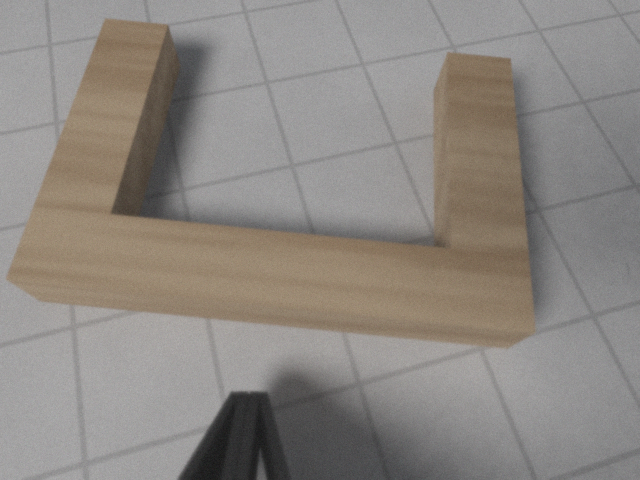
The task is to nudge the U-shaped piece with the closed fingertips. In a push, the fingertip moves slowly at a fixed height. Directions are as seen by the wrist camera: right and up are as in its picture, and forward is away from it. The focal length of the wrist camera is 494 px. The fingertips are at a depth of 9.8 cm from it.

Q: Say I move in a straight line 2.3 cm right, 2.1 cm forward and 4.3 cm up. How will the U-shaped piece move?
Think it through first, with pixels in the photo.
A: The push goes from (250, 416) to (358, 205).
In the photo, it goes mostly up.
The center of mass is at (287, 205).
The push's line passes right of the center of mass.
Pushing up, right of the center of mass, turns it counterclockwise.
Answer: It slides, and turns counterclockwise by about 25° (seen from above).
